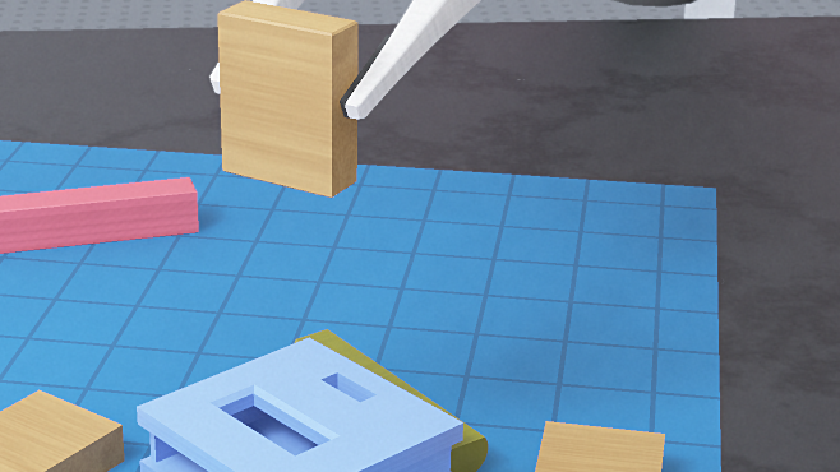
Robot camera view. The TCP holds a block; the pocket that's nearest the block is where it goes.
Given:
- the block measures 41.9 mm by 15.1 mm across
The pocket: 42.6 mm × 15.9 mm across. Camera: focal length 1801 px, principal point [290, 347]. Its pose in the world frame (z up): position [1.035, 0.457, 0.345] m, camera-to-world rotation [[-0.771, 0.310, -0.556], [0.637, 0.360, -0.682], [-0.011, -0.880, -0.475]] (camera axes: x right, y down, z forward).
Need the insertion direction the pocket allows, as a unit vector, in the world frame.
[0.00, 0.00, -1.00]
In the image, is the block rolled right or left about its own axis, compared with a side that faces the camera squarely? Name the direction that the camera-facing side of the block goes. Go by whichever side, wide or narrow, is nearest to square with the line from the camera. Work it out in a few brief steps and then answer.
Across its leading end, its midline runs from [237, 165] to [342, 190]
Square to the camera, that would run from [226, 178] to [351, 176]
So it's rolled about 33° left
So: left
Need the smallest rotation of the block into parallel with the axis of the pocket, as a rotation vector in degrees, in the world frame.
[0, 0, 0]
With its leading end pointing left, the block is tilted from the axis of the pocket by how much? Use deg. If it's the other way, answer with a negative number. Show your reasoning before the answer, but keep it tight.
Leading end at [289, 177]
50 mm back along its center line: [287, 28]
If it were straight, that would be at [287, 28]
The difference has a component of 0.0 px right
At about 3.23 px/mm, that's 0.0 / 3.23 = 0.0 mm
Its rear end leans asin(0.0 / 50) = 0° that way
So: 0
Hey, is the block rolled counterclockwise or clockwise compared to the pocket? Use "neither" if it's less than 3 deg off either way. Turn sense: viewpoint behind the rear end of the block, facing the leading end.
counterclockwise
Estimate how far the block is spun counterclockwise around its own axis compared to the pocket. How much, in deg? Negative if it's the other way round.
18
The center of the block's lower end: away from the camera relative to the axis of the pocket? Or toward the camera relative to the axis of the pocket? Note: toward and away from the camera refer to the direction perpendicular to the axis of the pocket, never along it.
away
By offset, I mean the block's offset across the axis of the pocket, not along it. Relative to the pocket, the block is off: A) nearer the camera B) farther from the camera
B
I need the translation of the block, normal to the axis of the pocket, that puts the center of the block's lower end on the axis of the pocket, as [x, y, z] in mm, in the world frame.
[7.5, -0.8, 0.0]
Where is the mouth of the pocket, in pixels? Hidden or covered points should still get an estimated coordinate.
[274, 419]
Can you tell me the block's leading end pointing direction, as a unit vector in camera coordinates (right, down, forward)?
[0.01, 0.88, 0.47]
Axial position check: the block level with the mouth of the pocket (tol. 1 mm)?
no
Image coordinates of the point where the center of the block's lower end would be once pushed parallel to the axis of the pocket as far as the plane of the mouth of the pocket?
[292, 412]
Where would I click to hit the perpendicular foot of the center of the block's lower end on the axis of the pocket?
[269, 182]
